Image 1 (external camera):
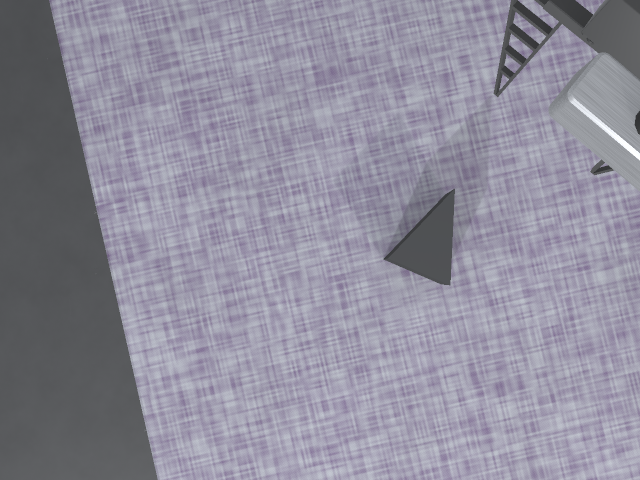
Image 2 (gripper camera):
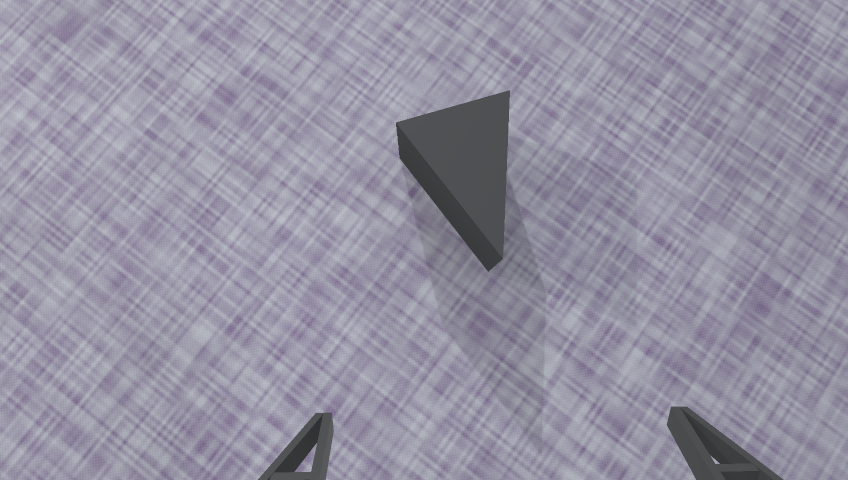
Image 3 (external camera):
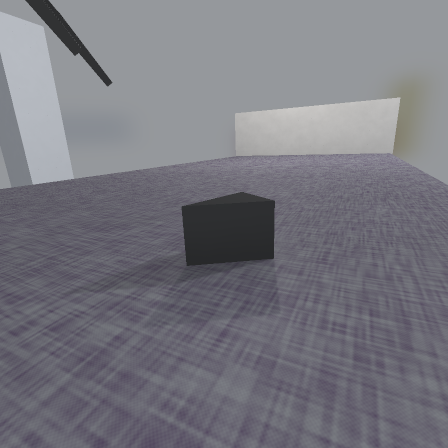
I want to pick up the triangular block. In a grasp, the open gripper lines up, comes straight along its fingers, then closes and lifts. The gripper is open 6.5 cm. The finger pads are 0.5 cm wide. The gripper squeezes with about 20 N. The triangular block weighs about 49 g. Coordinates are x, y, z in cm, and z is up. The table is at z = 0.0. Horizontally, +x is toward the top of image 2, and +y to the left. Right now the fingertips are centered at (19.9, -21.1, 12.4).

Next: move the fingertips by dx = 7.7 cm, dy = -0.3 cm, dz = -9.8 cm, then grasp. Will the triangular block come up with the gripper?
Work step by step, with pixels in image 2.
Open fingertips: (382, 174) and (550, 172)
Their height above the table: 2.6 cm
Way in: clear.
The fingers overlap it by 2.1 cm from their tips.
Width at the pads: 2.9 cm
Once gripped, the pads press on it about 20° from head-on.
Weight: about 49 g
Center of mass: (464, 172)
The pads can hold that.
Answer: Yes

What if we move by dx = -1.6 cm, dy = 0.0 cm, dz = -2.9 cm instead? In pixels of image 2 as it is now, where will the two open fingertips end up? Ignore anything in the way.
(348, 472) and (619, 467)

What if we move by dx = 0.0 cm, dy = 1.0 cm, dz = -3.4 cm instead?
(312, 400) and (568, 396)

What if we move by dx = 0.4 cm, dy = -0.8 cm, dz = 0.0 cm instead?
(372, 401) and (705, 396)
